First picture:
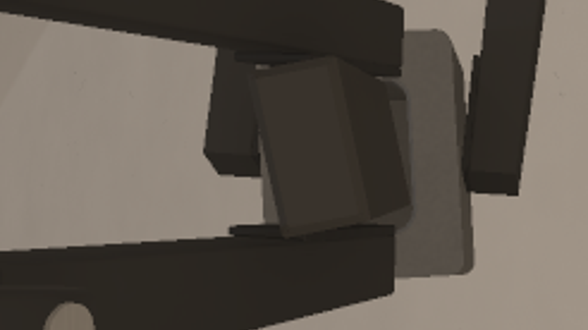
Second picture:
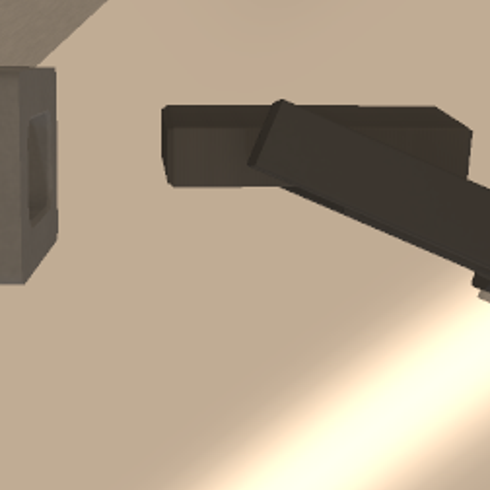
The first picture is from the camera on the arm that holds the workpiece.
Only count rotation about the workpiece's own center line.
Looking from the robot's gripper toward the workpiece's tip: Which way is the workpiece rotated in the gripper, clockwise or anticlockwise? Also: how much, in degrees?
anticlockwise, 14 deg
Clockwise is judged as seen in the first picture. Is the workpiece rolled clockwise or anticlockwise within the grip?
anticlockwise
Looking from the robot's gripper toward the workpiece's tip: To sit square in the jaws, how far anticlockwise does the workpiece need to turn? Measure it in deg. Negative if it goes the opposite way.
-14
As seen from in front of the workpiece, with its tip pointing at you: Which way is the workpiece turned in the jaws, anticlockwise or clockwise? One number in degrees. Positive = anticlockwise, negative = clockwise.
-14
